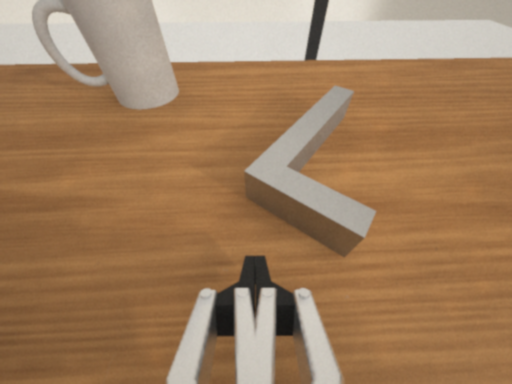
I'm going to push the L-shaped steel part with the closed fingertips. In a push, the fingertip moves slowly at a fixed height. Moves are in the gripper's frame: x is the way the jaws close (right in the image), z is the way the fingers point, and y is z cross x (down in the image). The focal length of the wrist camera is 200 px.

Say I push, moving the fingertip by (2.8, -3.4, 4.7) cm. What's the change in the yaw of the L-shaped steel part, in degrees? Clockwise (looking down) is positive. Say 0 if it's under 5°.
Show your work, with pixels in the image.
The push goes from (255, 267) to (292, 189).
In the image, it goes mostly up.
The center of mass is at (308, 154).
The push's line passes through the center of mass.
Pushing up, through the center of mass, slides it with almost no turn.
Answer: 0

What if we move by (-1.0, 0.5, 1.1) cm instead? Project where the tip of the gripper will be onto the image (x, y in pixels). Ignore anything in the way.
(239, 264)
